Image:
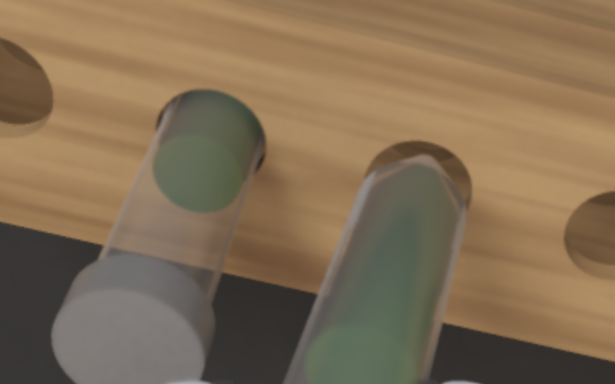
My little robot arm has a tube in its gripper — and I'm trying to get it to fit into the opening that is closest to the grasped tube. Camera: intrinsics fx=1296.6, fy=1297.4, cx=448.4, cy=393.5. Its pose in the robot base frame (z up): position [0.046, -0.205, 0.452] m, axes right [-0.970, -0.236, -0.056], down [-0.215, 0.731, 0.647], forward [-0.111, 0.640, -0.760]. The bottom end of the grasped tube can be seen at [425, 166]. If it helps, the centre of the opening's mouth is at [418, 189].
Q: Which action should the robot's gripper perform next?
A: Tilt the tube's rear end 5 deg right and 3 deg farther from the camera, pivoting on its tip. Move the tube 6.5 mm farther from the camera. Then guide it straight in.
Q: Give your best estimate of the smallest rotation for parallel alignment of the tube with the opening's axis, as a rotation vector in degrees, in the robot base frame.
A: [-2, -5, 0]
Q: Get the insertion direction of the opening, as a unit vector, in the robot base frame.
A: [0.00, 0.00, -1.00]
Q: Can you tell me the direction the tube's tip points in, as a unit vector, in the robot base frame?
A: [-0.08, 0.04, -1.00]
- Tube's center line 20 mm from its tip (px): [394, 264]
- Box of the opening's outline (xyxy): [363, 141, 472, 234]
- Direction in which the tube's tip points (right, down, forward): [0.13, -0.60, 0.79]
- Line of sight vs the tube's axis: 28 deg
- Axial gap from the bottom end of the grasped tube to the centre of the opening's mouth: 5.8 mm
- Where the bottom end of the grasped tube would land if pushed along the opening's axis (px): [428, 139]
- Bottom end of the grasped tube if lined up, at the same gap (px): [414, 217]
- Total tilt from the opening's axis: 5 deg
